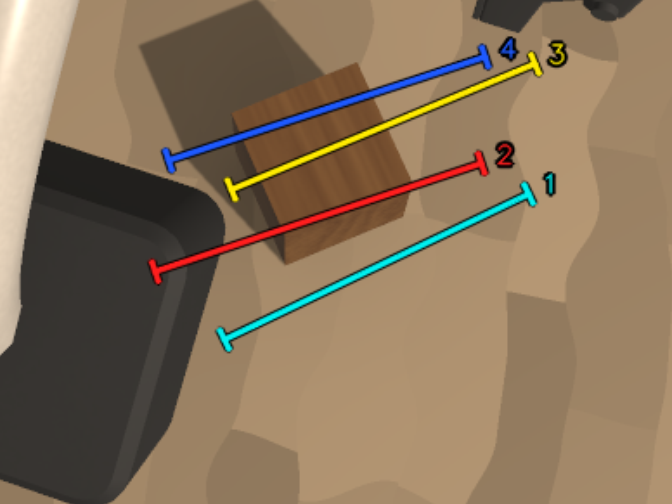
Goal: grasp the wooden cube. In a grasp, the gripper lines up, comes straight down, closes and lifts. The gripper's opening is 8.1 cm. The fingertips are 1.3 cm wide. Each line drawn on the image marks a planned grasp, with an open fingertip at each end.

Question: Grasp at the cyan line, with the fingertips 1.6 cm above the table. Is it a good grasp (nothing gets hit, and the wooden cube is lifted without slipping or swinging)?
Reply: No.
